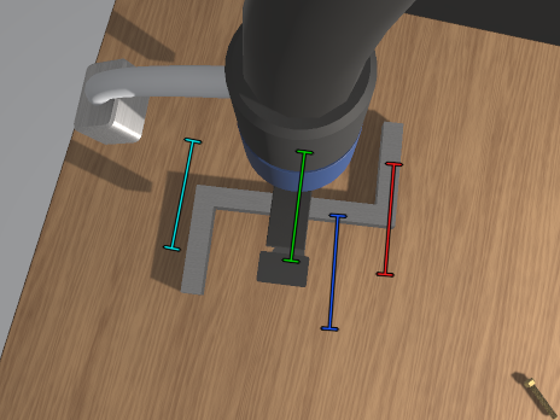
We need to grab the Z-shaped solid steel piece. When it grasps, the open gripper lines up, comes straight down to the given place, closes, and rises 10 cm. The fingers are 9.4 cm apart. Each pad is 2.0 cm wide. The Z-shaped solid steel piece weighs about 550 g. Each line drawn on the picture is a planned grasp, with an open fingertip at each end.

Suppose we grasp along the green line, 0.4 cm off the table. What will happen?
It's held firmly, and lifts cleanly.
